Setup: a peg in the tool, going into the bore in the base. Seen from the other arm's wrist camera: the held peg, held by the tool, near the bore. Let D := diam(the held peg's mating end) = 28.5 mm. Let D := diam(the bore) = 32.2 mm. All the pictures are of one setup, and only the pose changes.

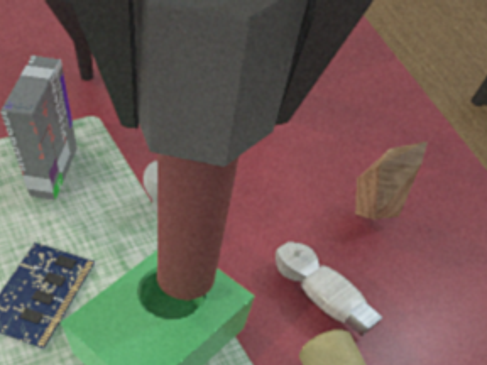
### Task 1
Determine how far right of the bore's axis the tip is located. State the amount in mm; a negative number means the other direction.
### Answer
6.5

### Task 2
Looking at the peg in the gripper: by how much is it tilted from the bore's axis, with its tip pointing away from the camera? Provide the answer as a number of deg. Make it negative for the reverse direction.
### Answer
0

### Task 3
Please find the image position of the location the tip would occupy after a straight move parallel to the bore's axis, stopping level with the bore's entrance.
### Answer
[185, 286]

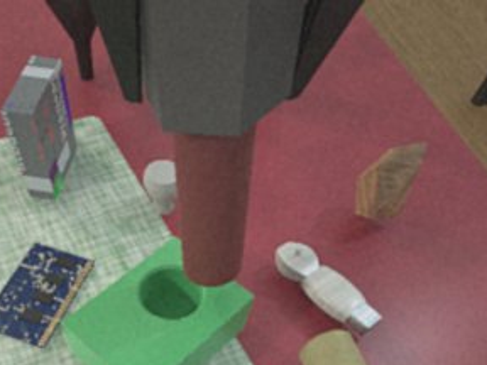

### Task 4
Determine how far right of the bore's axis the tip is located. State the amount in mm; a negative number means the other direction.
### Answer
18.2

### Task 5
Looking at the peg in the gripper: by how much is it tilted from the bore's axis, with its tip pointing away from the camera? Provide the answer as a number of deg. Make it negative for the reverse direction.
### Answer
0

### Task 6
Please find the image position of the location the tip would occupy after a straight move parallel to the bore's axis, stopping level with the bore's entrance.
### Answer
[208, 282]

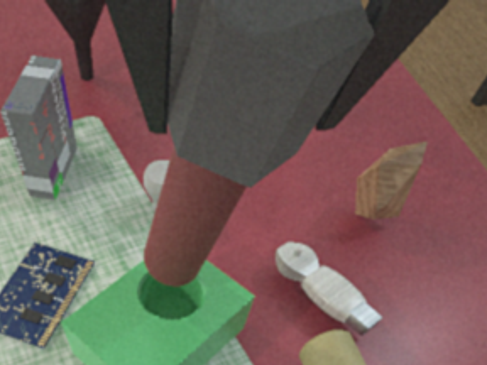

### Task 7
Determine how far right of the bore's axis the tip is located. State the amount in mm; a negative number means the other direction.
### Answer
-0.5

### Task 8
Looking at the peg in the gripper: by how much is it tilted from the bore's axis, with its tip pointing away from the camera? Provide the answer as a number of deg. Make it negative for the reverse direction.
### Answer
9

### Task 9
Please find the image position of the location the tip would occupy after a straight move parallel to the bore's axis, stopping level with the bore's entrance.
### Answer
[171, 279]

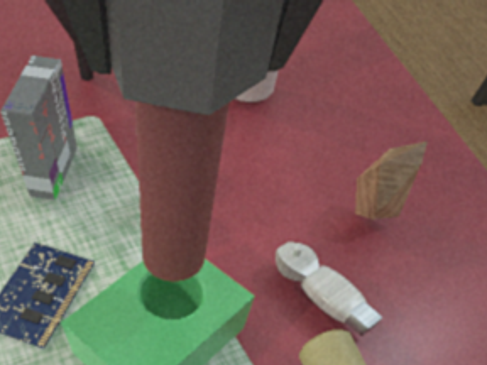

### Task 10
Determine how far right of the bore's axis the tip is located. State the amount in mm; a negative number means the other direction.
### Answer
0.0

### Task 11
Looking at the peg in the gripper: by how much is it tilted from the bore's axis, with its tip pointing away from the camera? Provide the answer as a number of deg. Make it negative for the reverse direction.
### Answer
0

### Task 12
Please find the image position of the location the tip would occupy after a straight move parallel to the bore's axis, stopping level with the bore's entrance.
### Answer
[171, 290]

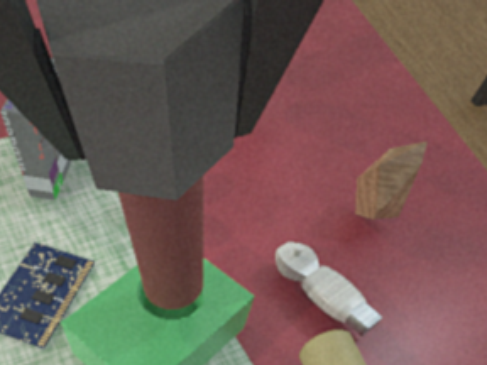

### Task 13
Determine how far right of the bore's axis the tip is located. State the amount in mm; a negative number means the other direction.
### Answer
0.5

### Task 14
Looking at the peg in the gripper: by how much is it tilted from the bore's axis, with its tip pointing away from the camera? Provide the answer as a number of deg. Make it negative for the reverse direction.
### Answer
8

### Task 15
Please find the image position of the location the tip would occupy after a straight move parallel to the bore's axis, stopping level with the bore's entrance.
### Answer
[172, 301]

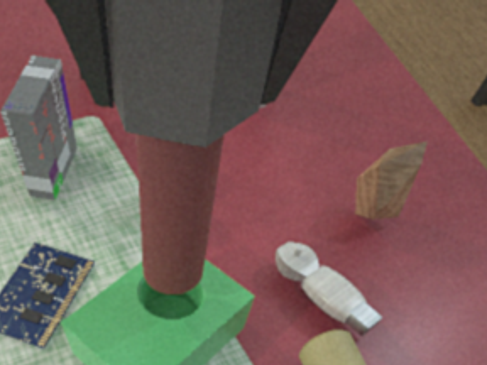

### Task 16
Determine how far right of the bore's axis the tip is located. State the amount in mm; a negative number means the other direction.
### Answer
0.0

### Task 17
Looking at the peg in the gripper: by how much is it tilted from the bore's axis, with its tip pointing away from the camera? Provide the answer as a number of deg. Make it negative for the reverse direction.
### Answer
0

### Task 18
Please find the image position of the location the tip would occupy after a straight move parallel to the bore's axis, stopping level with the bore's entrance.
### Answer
[171, 291]
